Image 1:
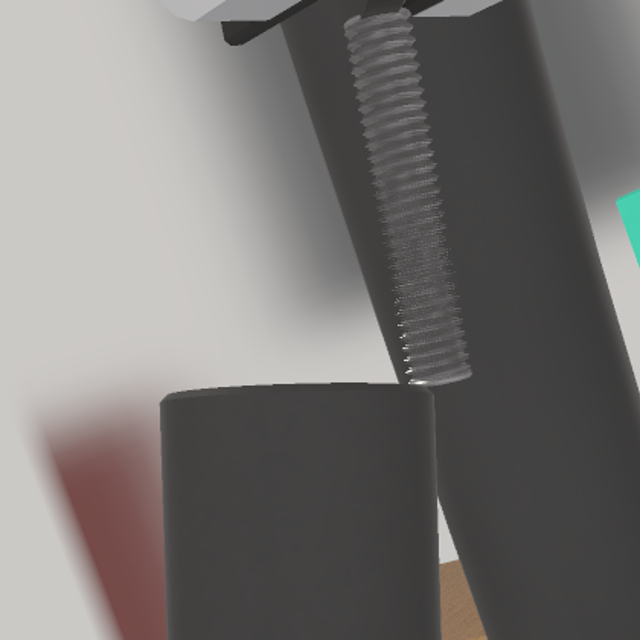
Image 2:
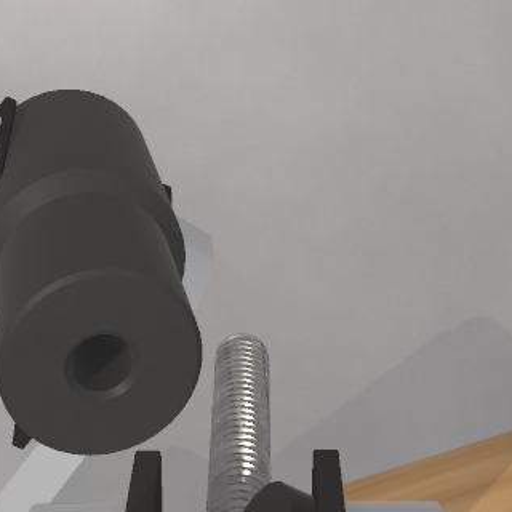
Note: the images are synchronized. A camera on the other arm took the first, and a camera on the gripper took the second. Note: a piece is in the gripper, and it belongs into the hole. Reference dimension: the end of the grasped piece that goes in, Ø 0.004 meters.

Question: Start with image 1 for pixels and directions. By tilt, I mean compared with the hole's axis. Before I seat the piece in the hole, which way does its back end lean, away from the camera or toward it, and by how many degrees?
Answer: Toward the camera, by 10 degrees.

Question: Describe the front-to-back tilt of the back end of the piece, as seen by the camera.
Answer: Leaning toward the camera

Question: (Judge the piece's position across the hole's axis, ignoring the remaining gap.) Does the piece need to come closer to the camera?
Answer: Yes.

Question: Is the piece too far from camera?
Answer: Yes

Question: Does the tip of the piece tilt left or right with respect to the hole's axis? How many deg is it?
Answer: 9 degrees right

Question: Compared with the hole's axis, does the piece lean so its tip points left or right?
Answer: right
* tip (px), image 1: (440, 381)
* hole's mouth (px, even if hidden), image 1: (297, 392)
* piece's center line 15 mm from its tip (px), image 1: (395, 126)
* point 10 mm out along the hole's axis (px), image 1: (291, 209)
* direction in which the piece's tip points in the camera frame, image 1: [0.19, 0.97, 0.16]
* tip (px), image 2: (242, 355)
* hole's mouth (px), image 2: (102, 366)
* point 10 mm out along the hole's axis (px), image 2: (116, 444)
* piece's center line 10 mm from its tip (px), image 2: (240, 438)
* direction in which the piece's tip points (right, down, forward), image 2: [-0.01, -0.26, 0.97]
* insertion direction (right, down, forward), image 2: [-0.23, -0.22, 0.95]
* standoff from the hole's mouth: 0.8 mm
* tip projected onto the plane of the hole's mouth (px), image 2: (240, 350)
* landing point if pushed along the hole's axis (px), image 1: (441, 393)

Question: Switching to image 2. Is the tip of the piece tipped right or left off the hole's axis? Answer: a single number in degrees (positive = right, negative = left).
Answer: 13

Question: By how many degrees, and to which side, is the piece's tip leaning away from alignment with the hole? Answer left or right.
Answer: 13 degrees, right
